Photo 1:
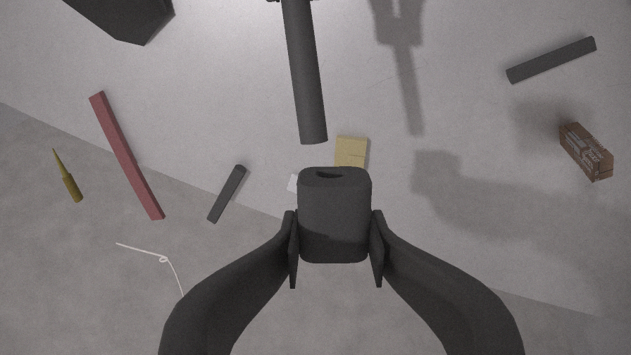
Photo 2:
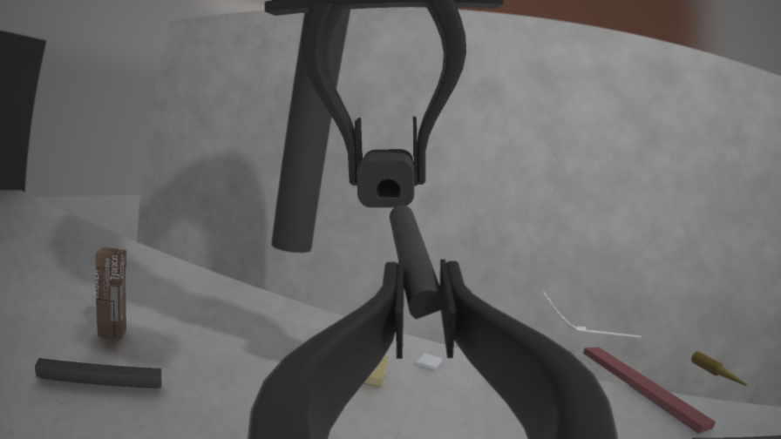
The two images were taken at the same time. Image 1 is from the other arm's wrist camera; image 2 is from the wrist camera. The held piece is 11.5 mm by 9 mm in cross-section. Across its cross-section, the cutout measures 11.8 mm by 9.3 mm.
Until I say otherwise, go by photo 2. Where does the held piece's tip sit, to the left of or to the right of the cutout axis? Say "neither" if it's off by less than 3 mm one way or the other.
right

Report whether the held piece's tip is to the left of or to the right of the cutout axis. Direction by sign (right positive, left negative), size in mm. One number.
8

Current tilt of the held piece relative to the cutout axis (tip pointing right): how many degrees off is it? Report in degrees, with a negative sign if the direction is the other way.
-7

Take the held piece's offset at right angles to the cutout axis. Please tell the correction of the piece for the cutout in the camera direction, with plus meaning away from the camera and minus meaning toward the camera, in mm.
-9 mm

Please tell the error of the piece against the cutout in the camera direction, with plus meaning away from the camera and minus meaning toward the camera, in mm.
+9 mm

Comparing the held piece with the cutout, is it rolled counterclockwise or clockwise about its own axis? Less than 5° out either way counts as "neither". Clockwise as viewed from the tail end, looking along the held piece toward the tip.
counterclockwise

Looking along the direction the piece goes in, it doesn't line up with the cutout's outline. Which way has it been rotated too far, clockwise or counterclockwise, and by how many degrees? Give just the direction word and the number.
counterclockwise 20

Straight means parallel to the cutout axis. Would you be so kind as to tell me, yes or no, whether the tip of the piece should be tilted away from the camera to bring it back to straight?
Yes
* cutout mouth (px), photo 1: [330, 172]
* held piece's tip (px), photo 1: [314, 141]
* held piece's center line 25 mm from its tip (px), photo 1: [306, 81]
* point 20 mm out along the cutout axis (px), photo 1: [330, 122]
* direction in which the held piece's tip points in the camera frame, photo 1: [0.13, 0.95, 0.28]
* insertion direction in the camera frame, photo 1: [0.01, 0.94, 0.35]
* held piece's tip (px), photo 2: [401, 216]
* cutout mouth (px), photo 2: [388, 191]
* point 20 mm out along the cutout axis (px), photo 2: [386, 201]
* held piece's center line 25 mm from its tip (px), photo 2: [407, 238]
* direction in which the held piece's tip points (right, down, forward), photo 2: [-0.08, -0.36, 0.93]
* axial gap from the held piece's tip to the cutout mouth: 10 mm
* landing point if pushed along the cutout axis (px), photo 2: [401, 210]
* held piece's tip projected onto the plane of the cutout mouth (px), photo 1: [314, 164]
